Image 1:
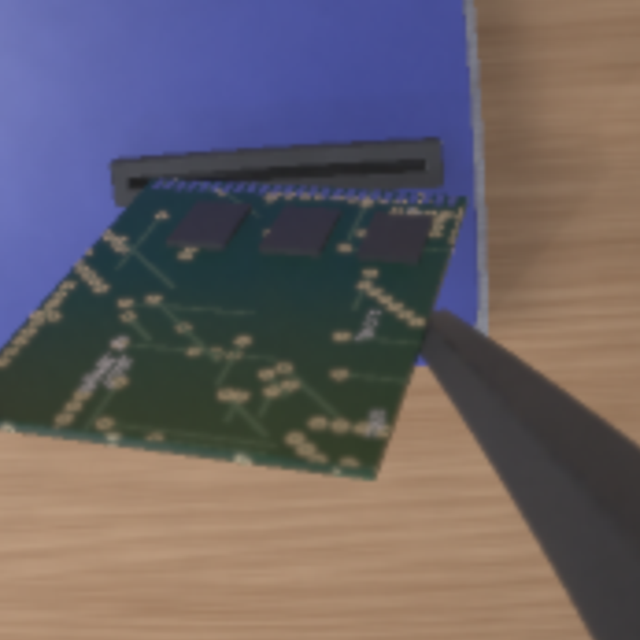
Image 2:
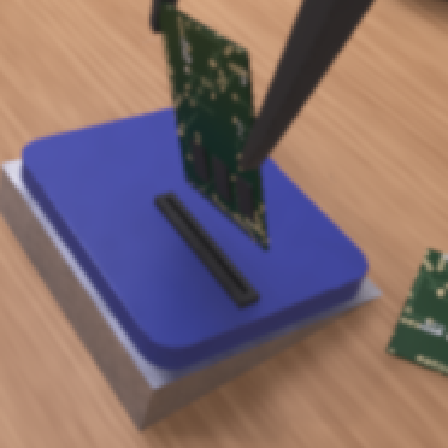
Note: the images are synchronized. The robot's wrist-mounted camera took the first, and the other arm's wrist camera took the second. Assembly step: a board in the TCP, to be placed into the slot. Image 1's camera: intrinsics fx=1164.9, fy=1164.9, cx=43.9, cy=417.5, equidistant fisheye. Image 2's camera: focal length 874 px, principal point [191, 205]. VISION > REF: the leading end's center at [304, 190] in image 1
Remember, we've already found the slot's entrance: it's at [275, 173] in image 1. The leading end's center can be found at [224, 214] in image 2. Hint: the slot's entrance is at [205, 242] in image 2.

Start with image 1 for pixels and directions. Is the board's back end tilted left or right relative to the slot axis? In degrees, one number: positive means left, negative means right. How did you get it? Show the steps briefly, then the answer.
Leading end at [304, 190]
50 mm back along its center line: [203, 353]
If it were straight, that would be at [291, 282]
The difference has a component of 84.2 px left
At about 8.27 px/mm, that's 84.2 / 8.27 = 10.2 mm
Its back end leans asin(10.2 / 50) = 12° that way, so its leading end points right
So: 12
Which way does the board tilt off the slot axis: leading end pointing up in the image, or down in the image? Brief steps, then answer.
Leading end at [304, 190]
50 mm back along its center line: [203, 353]
If it were straight, that would be at [291, 282]
The difference has a component of 84.6 px down in the image
At about 7.86 px/mm, that's 84.6 / 7.86 = 10.8 mm
Its back end leans asin(10.8 / 50) = 12° that way, so its leading end points up in the image
So: Up
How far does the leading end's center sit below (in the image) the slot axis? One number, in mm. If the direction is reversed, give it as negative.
-1.6
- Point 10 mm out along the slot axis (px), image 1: [272, 185]
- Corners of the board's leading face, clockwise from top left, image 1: [155, 178], [463, 195], [463, 205], [156, 187]
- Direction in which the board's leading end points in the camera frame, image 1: [0.43, -0.56, 0.71]
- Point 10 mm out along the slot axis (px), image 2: [209, 222]
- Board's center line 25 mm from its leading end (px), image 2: [216, 151]
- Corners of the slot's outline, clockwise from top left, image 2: [164, 198], [170, 196], [249, 291], [243, 294]
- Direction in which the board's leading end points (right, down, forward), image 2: [0.13, 0.81, 0.57]
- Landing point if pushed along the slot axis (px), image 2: [215, 252]
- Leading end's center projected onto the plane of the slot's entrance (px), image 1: [307, 167]
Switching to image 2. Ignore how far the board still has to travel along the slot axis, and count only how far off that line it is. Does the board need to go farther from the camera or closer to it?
Farther from the camera, by 3.7 mm.
